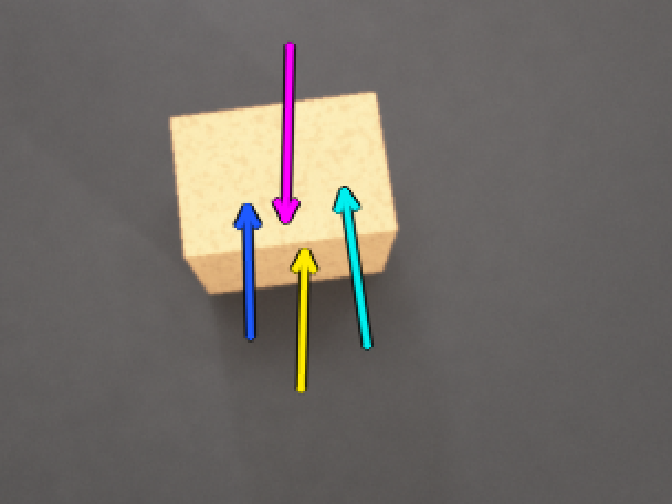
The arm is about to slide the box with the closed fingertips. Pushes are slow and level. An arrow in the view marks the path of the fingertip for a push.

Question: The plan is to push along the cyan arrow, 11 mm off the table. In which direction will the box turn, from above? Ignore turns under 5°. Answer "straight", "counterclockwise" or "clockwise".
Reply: counterclockwise
